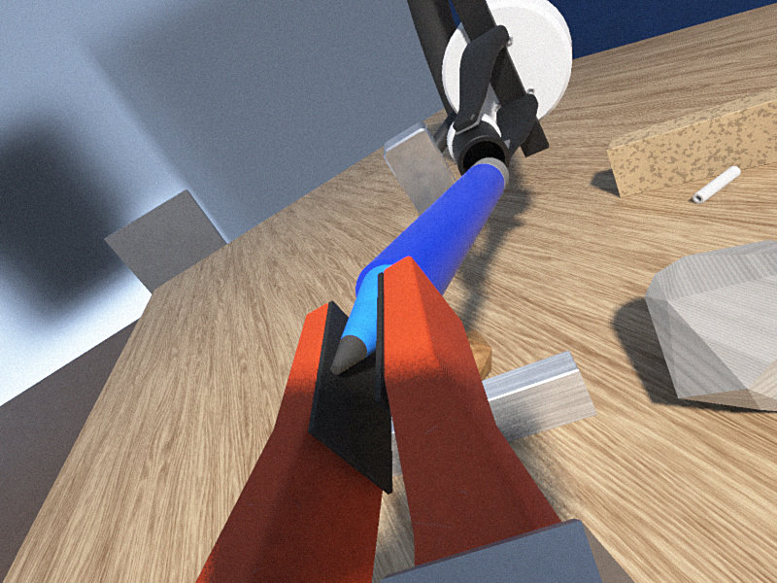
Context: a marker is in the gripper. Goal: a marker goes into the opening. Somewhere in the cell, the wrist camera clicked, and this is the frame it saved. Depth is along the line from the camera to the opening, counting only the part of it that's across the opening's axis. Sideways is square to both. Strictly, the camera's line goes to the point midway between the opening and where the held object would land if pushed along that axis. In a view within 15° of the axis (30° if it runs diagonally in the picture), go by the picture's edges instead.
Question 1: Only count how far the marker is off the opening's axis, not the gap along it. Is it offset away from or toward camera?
Away
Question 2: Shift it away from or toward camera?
Toward
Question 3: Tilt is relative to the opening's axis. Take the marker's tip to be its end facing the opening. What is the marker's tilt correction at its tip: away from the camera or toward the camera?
The tip needs 17° toward the camera.
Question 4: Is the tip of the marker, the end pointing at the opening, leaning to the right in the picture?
Yes
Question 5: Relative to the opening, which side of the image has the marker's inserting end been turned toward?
Right
